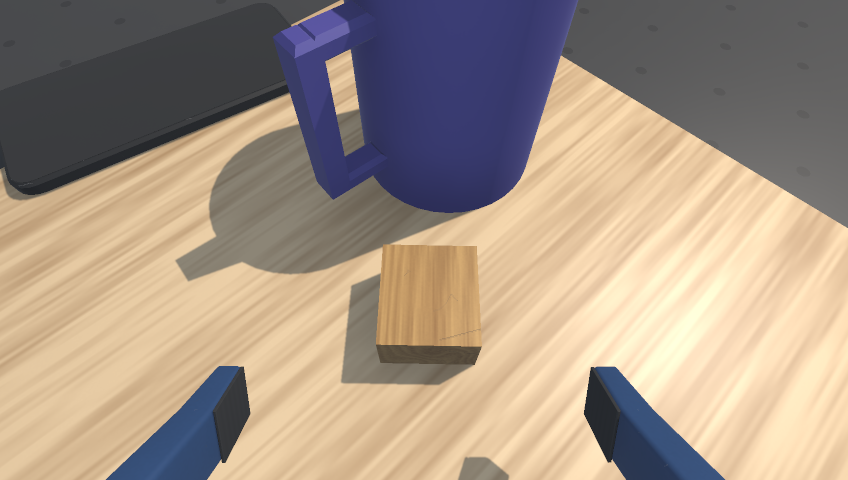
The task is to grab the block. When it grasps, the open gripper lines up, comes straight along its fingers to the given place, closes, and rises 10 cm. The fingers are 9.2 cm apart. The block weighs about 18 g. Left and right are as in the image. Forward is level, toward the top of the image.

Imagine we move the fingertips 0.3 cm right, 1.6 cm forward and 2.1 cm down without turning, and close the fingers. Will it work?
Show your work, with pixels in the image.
Open fingertips: (288, 354) and (567, 355)
Their height above the table: 2.2 cm
Way in: clear.
Between the pads: nothing. They close 0.2 cm short of it.
Answer: No.
